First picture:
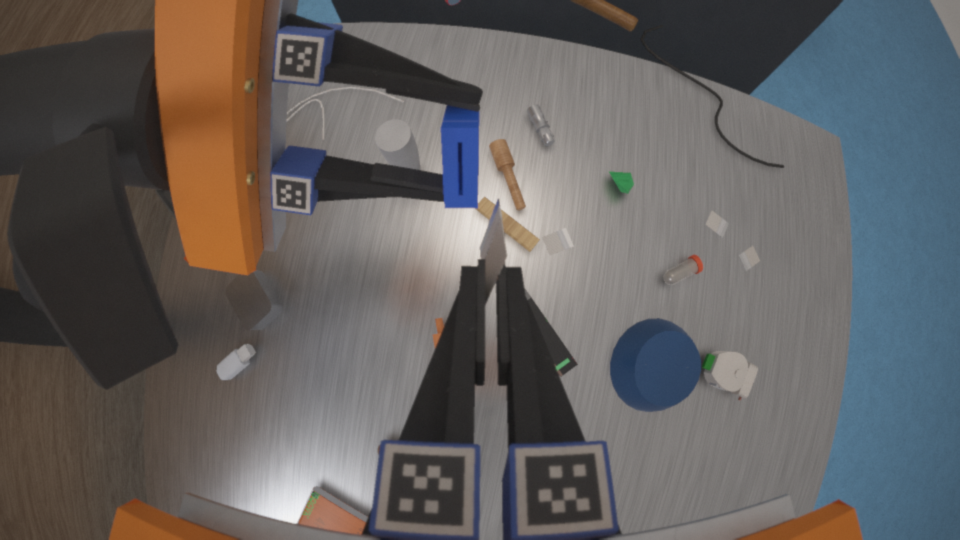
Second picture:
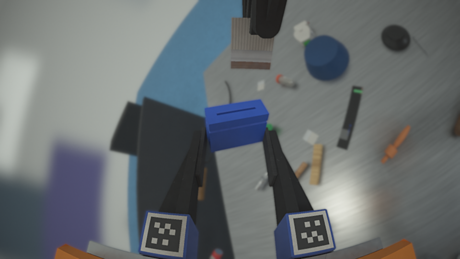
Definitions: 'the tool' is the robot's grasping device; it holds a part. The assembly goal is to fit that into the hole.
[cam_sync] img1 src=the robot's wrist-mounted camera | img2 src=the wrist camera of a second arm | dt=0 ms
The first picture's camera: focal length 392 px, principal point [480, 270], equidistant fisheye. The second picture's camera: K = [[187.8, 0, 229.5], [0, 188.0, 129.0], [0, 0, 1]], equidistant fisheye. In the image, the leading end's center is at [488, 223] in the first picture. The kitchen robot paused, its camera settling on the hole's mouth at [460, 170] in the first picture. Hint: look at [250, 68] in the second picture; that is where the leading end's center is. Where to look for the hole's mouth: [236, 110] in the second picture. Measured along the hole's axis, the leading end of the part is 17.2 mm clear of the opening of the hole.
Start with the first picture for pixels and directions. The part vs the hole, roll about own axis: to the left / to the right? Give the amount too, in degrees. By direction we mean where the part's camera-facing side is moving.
right, 15°
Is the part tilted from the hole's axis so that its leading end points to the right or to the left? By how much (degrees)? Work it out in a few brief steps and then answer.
Leading end at [488, 223]
20 mm back along its center line: [493, 269]
If it were straight, that would be at [489, 269]
The difference has a component of 4.2 px to the right
At about 3.76 px/mm, that's 4.2 / 3.76 = 1.1 mm
Its rear end leans asin(1.1 / 20) = 3° that way, so its leading end points to the left
Answer: left, 3°
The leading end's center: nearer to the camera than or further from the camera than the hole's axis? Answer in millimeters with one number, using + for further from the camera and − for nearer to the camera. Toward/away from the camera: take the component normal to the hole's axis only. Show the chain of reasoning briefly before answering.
The first picture: leading end at [488, 223], hole at [460, 170]
The second picture: leading end at [250, 68], hole at [236, 110]
Let g be the gap along the axis, d the offset away from the first picture's camera, and s the offset to the right in the first picture
s ≈ 9.7 mm
In the first picture it looks 15.2 mm out along the axis: 0.49 g + 0.87 d - 0.07 s = 15.2
In the second picture it looks 20.7 mm out along the axis: 0.73 g + 0.21 d + 0.65 s = 20.7
Solving: g = 17.3 mm, d = 8.5 mm
Answer: +8.5
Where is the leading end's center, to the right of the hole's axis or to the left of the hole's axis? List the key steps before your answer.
Leading end at [488, 223], hole at [460, 170]
Gap along the axis ≈ 17.2 mm
Pushed straight in, it lands at [488, 193]
Its miss has a component of 29.2 px to the right
Scale that way ≈ 3.01 px/mm
Offset = 29.2 / 3.01 = 9.7 mm
Answer: right
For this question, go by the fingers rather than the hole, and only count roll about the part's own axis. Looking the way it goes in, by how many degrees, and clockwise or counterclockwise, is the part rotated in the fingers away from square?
It's rotated 15° clockwise away from square.
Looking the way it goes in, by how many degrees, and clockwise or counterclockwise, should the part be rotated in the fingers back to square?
It should be rotated 15° counterclockwise back to square.
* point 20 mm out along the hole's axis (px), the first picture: [456, 204]
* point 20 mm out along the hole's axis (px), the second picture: [239, 76]
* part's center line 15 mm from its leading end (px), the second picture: [252, 39]
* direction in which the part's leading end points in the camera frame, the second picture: [-0.01, 0.70, 0.71]
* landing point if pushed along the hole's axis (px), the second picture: [247, 96]
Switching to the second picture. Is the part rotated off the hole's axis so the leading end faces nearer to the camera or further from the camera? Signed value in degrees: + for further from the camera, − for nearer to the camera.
-3
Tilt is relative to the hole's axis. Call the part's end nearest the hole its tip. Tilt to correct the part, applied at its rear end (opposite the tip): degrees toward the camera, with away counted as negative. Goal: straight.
3°
